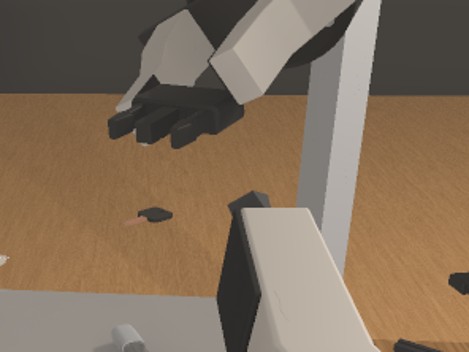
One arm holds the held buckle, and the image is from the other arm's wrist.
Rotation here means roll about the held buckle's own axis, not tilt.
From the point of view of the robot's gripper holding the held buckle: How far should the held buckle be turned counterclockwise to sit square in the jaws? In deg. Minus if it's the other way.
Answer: -26.5
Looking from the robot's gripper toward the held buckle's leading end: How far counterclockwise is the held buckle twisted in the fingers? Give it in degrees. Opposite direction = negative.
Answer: 26.5
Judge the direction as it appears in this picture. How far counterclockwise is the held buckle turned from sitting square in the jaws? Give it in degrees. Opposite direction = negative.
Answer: -26.5
